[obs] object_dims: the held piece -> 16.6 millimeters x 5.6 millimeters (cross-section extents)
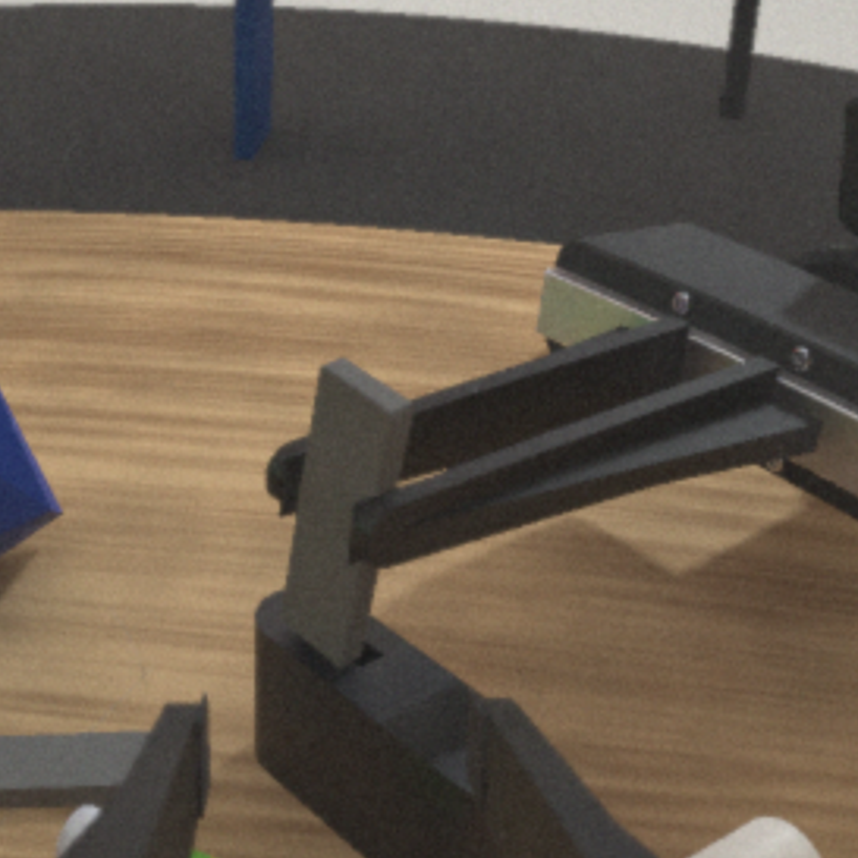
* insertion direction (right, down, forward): [-0.03, 0.77, 0.64]
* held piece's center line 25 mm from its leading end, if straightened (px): (324,527)
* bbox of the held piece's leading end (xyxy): [279, 608, 360, 669]
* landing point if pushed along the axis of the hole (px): (319,644)
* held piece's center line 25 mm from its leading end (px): (338,538)
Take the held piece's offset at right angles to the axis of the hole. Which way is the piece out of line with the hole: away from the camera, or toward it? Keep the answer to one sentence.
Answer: It is out of line toward the camera.
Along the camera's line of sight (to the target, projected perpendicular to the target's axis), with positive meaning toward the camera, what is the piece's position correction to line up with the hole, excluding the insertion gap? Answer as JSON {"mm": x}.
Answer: {"mm": -2}
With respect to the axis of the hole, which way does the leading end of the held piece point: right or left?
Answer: left
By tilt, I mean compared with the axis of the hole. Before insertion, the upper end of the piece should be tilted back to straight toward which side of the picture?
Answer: Left
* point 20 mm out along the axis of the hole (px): (347,552)
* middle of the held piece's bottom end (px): (319,638)
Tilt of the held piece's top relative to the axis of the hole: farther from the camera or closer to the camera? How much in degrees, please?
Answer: 7° closer
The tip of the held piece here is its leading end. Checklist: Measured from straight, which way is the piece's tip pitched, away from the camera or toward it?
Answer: The tip is pitched 7° away from the camera.
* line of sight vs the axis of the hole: 54°
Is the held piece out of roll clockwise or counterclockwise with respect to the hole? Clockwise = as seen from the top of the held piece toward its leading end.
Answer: counterclockwise
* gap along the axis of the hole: 1 mm
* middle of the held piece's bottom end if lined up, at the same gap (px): (343,633)
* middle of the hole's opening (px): (343,639)
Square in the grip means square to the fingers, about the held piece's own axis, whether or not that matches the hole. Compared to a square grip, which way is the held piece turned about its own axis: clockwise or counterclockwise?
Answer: counterclockwise
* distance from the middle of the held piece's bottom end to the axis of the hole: 5 mm
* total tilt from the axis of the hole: 9°
